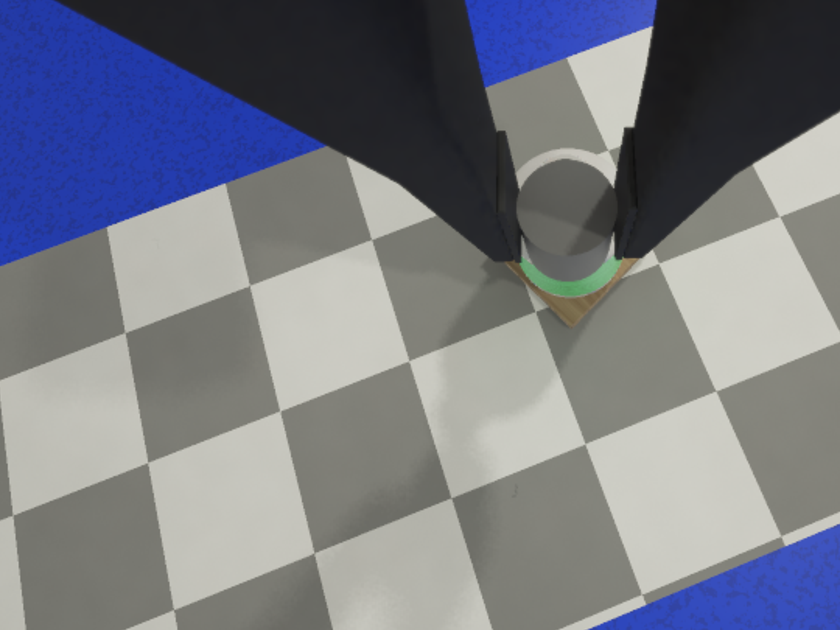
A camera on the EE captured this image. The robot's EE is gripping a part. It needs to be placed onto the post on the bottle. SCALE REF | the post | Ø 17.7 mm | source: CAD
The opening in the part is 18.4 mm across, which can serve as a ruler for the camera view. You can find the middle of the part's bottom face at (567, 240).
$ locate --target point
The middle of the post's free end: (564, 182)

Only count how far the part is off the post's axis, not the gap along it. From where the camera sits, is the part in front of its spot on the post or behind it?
in front
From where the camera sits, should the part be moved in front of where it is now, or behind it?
behind
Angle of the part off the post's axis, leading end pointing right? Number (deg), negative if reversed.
-1
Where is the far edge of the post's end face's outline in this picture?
(562, 153)
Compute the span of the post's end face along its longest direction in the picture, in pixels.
63
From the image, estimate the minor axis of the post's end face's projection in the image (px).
59
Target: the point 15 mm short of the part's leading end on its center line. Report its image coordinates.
(567, 224)
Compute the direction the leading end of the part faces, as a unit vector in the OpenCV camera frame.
[0.04, 0.29, 0.96]
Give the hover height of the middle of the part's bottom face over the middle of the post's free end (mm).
1.5
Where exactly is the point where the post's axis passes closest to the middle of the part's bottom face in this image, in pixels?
(564, 180)
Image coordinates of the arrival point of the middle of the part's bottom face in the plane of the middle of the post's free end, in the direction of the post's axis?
(567, 241)
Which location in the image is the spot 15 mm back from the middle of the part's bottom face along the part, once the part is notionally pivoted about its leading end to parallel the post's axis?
(566, 224)
